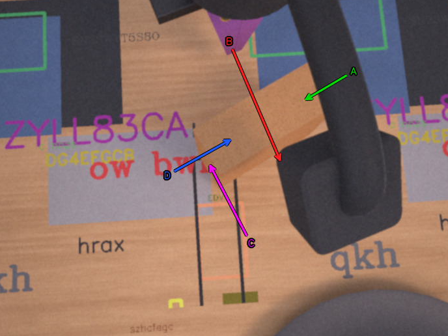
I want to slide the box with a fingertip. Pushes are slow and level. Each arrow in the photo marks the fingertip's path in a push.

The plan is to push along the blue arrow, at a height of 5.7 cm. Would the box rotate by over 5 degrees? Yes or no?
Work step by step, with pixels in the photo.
The push goes from [174, 170] to [229, 140].
In the photo, it goes mostly right.
The center of mass is at [260, 132]. Projected to the push's height, it's at [265, 120].
The push's line passes through the center of mass.
Pushing right, through the center of mass, slides it with almost no turn.
Answer: No
